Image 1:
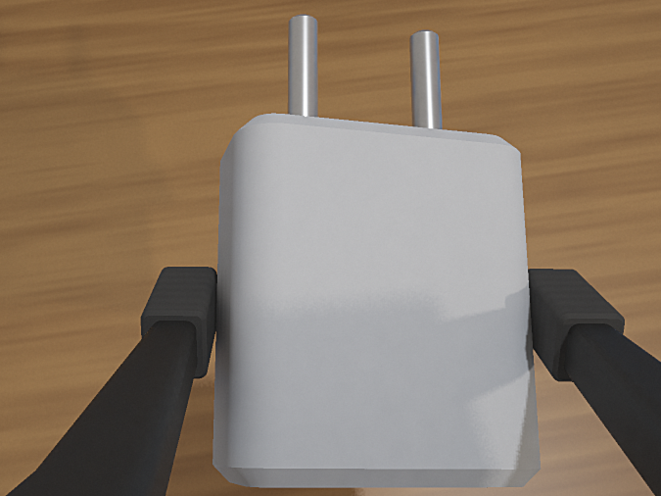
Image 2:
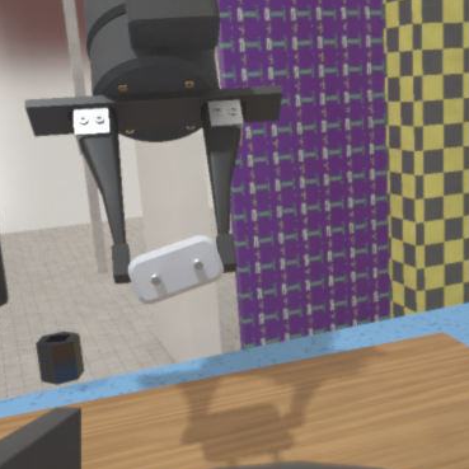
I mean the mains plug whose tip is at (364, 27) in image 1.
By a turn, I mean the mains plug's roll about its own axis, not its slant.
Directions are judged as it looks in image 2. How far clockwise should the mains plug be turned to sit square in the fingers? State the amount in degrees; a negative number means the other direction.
14
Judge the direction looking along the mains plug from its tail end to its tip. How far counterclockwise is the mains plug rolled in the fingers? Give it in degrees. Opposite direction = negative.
-14
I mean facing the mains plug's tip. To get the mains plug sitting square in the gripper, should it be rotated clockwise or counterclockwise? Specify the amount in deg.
Clockwise, 14°
